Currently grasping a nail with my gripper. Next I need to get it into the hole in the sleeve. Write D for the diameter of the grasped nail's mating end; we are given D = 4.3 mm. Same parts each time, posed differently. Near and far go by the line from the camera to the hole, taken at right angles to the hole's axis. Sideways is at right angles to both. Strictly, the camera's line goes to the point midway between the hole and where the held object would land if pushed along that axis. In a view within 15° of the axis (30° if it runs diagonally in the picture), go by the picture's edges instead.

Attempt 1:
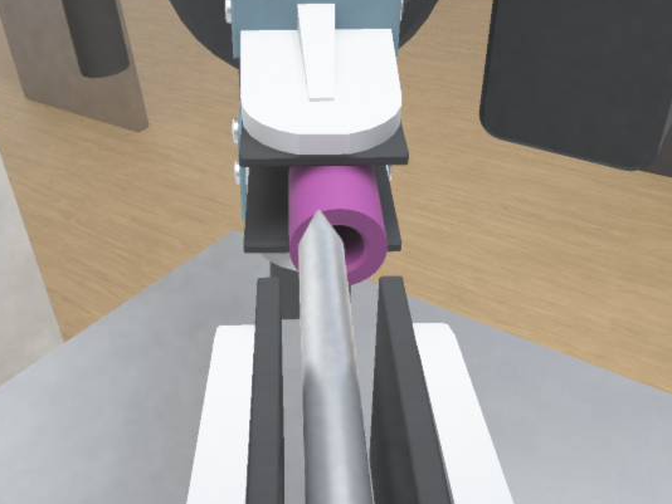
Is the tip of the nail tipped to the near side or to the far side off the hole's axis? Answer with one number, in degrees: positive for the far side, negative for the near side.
3

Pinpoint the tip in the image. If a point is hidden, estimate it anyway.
(318, 213)

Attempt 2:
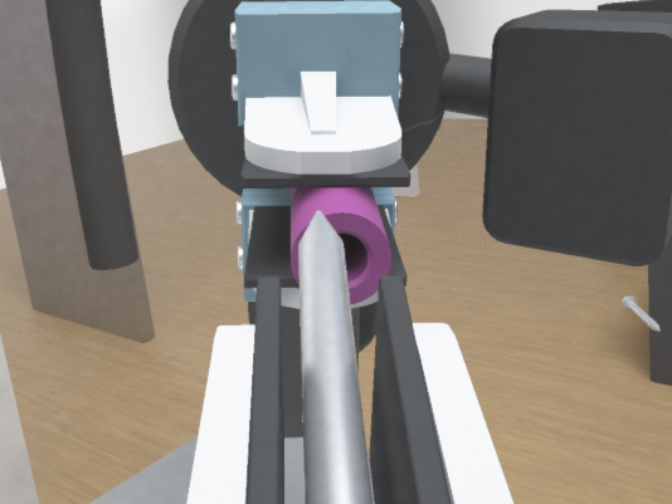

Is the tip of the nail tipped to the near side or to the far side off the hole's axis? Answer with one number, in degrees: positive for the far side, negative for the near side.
-12

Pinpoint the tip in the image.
(318, 213)

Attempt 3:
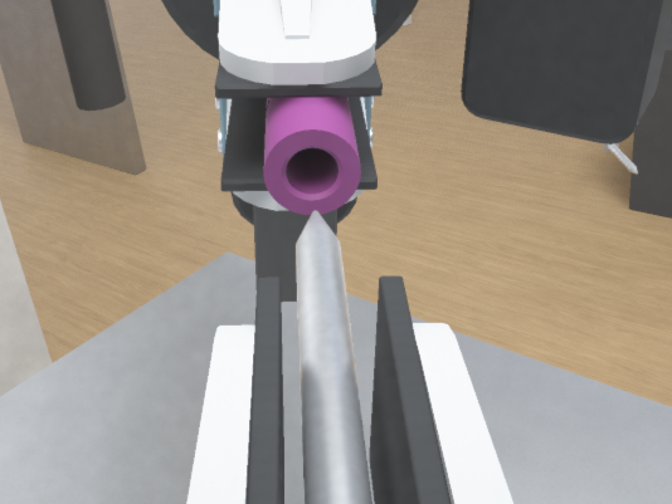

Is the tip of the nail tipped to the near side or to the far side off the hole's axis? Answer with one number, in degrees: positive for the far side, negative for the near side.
0

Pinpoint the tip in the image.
(315, 213)

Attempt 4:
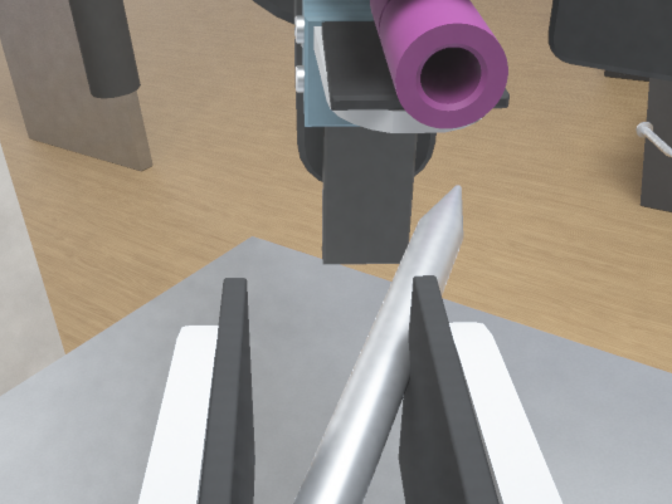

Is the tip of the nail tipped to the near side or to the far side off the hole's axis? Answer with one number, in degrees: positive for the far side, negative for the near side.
-1

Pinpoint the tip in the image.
(458, 187)

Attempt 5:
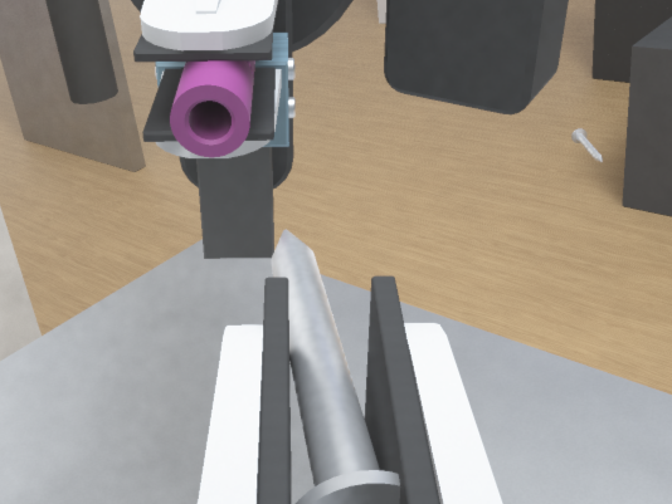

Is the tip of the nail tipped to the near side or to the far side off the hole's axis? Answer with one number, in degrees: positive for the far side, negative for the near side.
7

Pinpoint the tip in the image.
(285, 232)

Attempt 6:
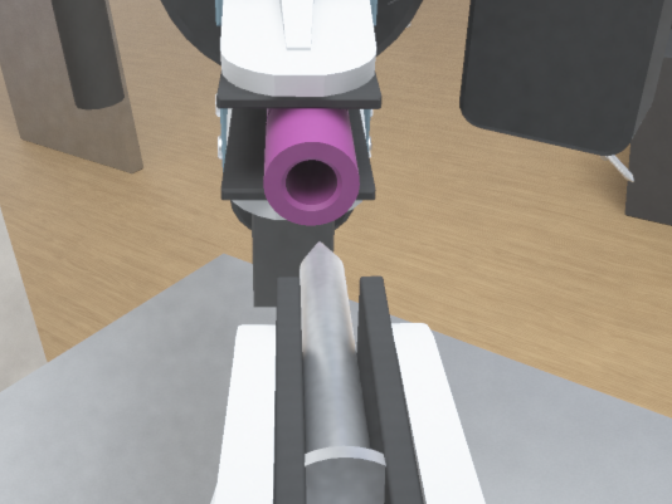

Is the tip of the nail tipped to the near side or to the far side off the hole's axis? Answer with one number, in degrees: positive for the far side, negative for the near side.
10

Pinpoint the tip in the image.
(319, 244)

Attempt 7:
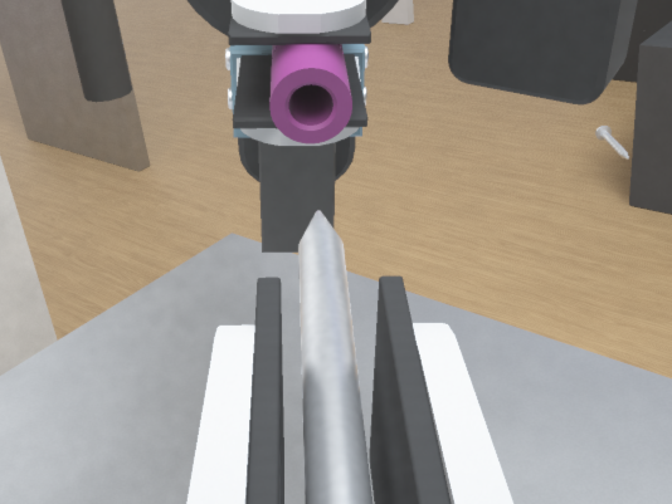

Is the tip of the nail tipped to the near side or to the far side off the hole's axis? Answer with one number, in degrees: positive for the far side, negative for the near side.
0

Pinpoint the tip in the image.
(318, 213)

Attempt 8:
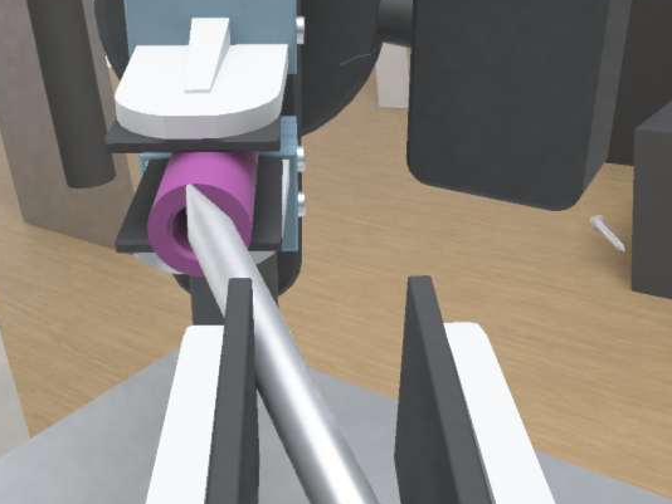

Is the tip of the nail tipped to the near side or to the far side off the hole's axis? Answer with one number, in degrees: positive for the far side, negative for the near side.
-13

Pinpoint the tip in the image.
(189, 186)
